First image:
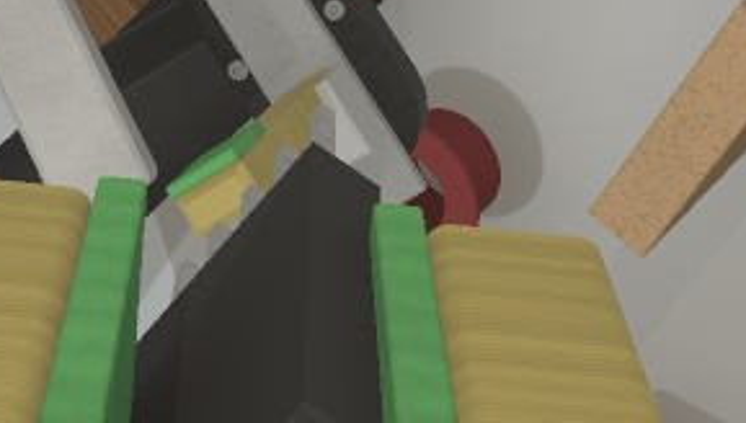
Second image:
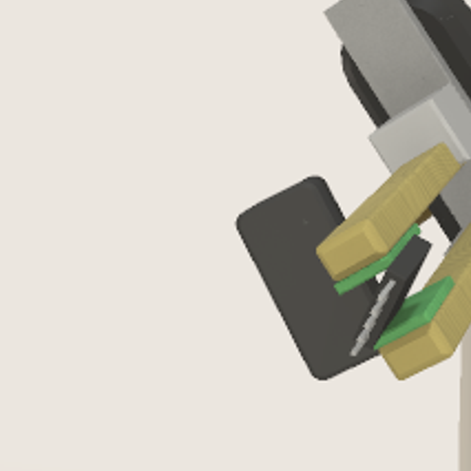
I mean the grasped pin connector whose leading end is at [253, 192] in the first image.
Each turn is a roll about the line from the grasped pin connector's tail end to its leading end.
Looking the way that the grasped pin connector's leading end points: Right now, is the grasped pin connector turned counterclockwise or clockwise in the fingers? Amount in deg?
clockwise, 31°

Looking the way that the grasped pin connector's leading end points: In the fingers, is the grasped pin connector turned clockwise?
yes

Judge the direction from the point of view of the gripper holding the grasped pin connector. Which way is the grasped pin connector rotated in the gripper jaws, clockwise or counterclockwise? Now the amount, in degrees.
clockwise, 31°

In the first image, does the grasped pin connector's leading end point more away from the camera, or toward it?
away

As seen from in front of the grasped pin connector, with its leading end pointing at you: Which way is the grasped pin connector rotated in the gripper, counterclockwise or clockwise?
counterclockwise
